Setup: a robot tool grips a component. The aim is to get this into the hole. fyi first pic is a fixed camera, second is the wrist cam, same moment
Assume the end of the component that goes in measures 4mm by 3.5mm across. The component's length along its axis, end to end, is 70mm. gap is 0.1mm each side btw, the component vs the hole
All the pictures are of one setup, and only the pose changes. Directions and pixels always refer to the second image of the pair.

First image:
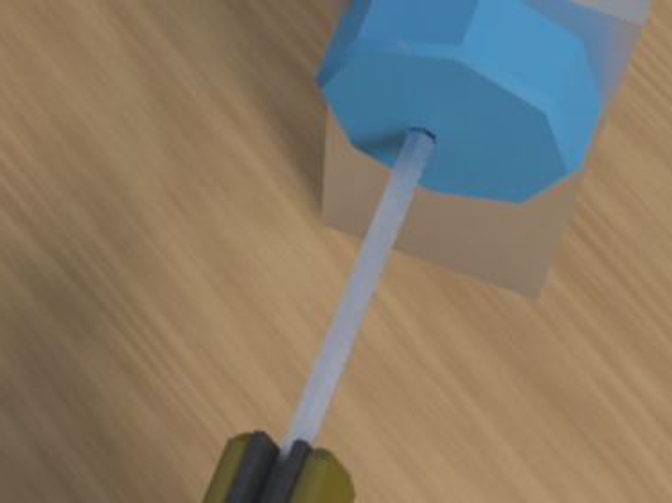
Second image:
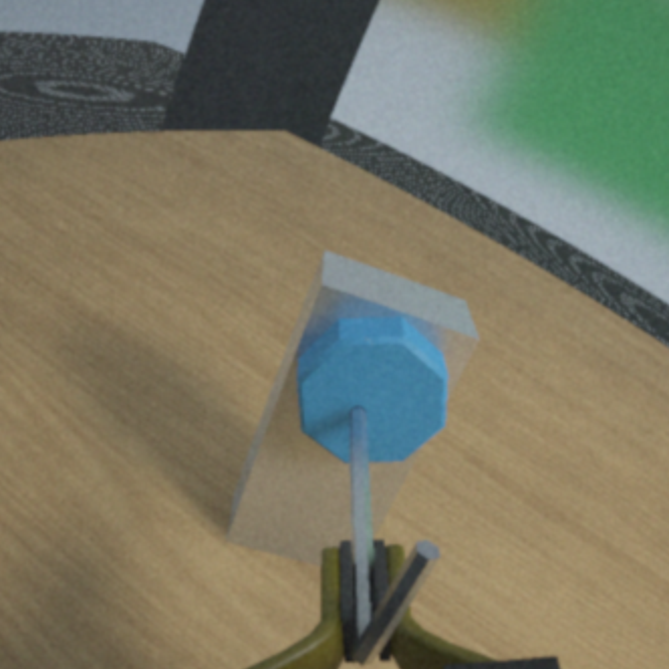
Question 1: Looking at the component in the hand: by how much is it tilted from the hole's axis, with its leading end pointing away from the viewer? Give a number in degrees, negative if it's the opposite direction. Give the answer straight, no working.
0
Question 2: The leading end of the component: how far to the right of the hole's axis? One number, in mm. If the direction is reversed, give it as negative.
0.0
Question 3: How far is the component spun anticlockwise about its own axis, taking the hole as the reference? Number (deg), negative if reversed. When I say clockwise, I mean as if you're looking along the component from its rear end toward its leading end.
0
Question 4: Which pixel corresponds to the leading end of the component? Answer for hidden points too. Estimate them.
(357, 413)
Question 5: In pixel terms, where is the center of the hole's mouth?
(357, 412)

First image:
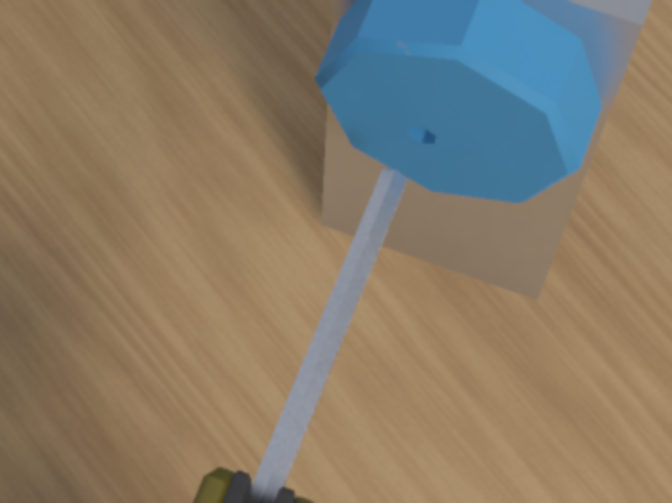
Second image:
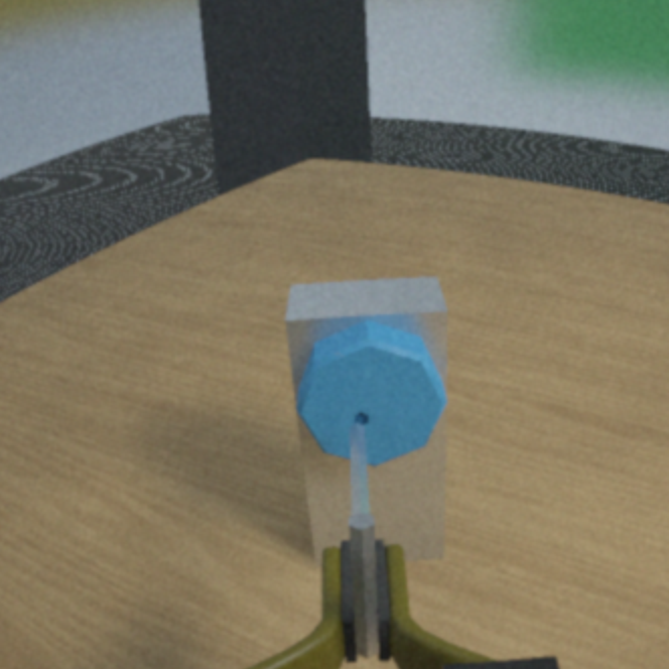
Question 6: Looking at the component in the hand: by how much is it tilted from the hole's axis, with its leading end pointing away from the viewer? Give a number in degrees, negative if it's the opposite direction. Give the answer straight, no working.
5
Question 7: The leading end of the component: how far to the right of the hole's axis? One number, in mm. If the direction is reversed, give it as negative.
-1.2
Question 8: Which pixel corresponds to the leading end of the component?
(357, 429)
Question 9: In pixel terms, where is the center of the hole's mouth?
(361, 419)

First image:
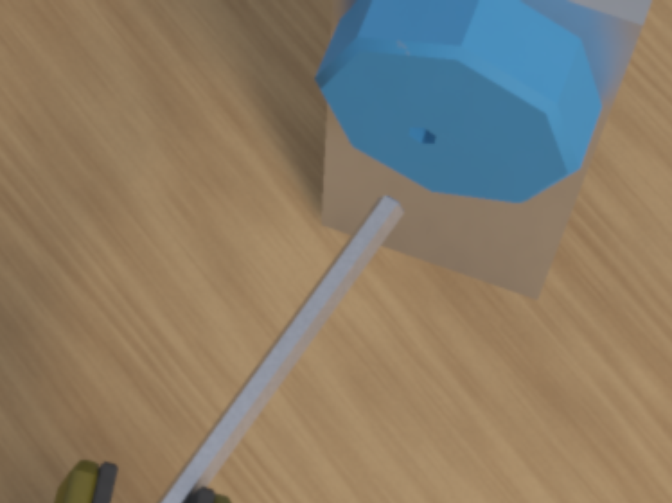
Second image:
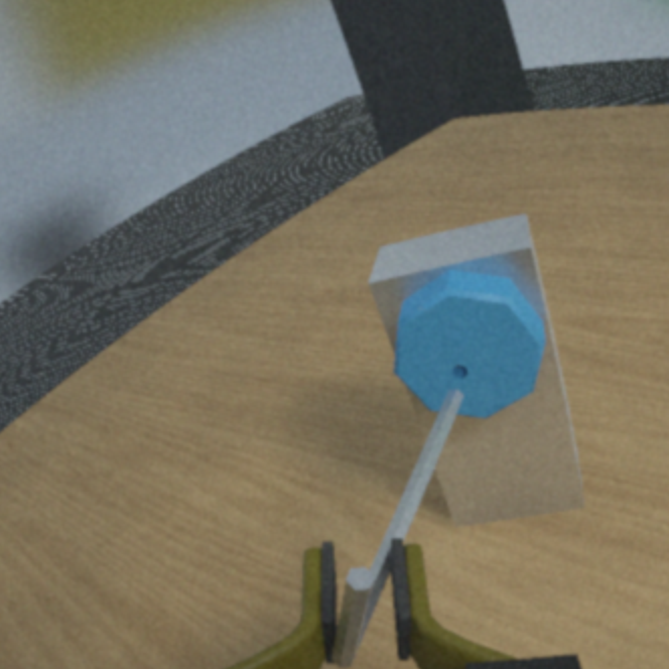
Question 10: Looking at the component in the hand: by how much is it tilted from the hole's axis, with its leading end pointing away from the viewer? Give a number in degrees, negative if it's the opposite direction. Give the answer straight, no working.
-6
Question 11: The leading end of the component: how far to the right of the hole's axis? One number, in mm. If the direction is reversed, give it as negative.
-0.7
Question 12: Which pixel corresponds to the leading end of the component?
(455, 395)
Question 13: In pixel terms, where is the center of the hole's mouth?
(459, 372)

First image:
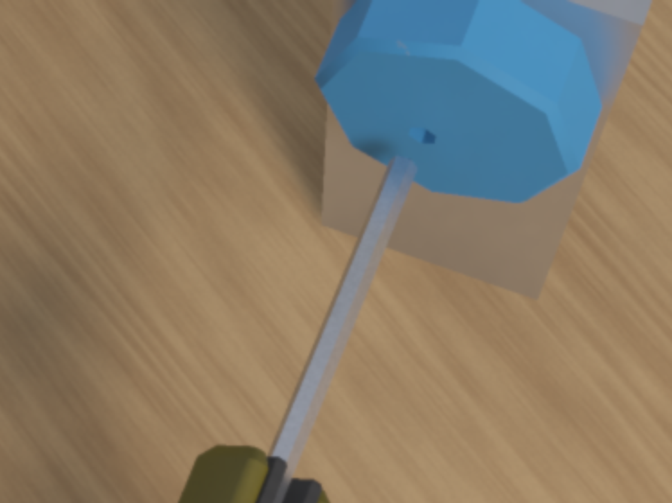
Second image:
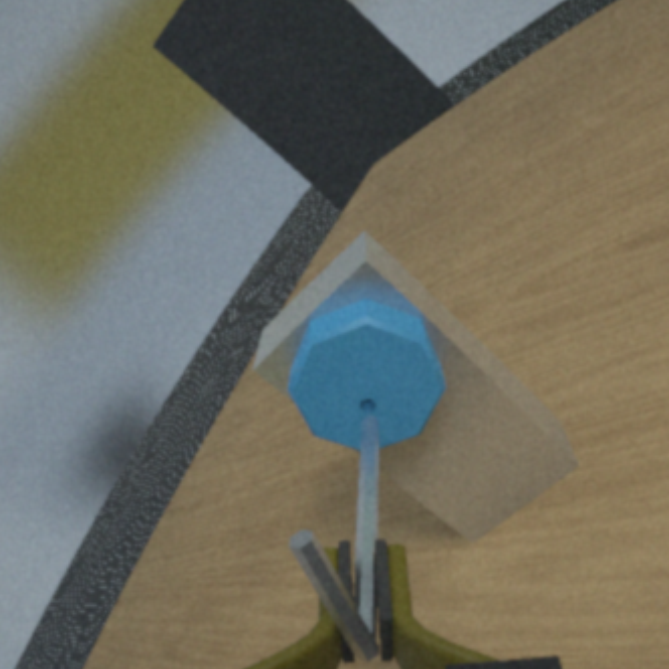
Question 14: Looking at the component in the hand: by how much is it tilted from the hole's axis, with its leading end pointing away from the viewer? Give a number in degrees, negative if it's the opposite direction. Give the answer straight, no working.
2
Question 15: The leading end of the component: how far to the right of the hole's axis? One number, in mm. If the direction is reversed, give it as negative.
0.5
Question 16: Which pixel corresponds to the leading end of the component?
(370, 421)
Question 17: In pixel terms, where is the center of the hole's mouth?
(367, 405)

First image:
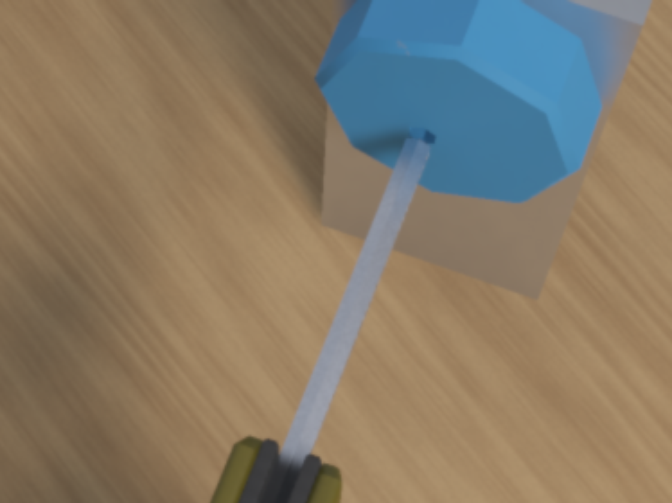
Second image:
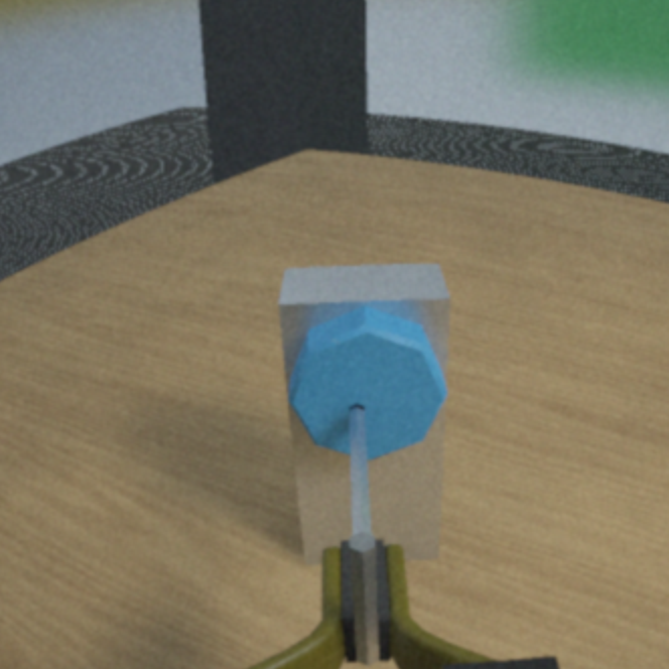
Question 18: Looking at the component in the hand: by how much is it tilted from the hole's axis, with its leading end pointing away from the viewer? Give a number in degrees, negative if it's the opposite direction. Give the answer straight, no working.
0
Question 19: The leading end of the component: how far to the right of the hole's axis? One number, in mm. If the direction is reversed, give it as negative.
0.0
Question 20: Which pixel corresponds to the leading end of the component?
(356, 414)
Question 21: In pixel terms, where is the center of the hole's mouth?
(356, 410)

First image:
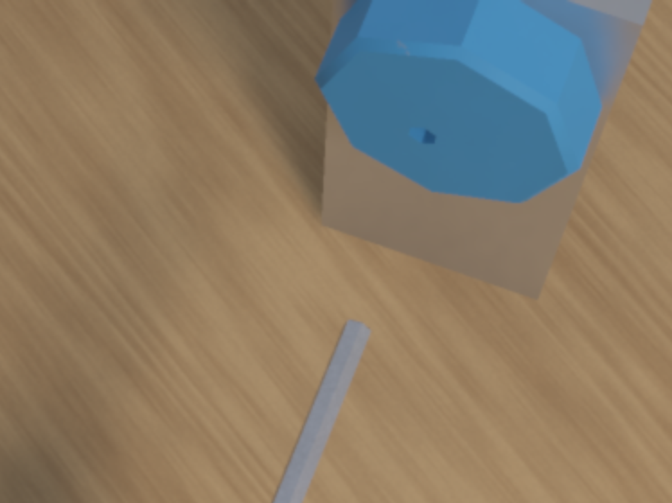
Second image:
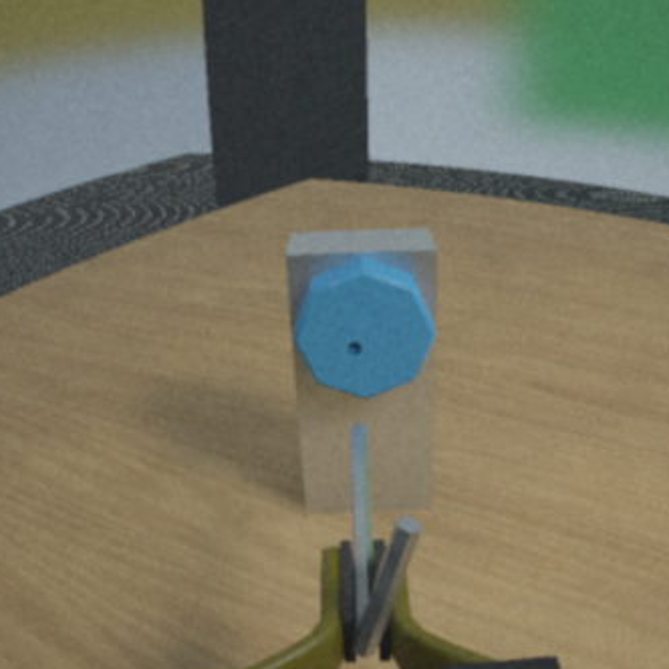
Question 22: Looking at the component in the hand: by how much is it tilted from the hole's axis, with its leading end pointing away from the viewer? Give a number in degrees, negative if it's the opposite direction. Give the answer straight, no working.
1
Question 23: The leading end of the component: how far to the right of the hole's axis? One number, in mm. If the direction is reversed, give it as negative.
0.4
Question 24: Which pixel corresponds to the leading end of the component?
(359, 429)
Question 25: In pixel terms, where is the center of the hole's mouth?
(354, 348)
